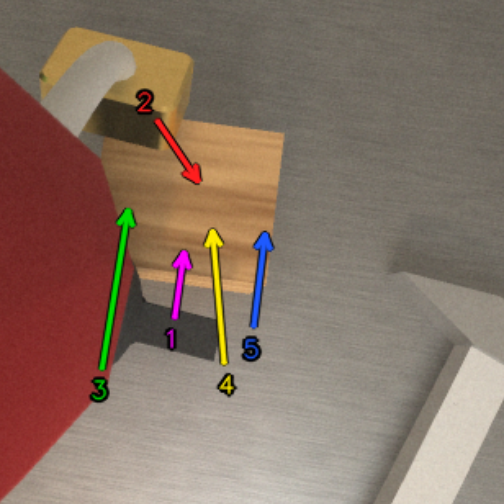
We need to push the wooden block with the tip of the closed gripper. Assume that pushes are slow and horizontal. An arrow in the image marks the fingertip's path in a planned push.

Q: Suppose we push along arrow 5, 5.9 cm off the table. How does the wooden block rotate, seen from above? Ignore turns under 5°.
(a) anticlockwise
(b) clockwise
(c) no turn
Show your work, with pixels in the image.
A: The push goes from (253, 325) to (265, 234).
In the image, it goes mostly up.
The center of mass is at (186, 211). Projected to the push's height, it's at (186, 204).
The push's line passes right of the center of mass.
Pushing up, right of the center of mass, turns it counterclockwise.
Answer: a
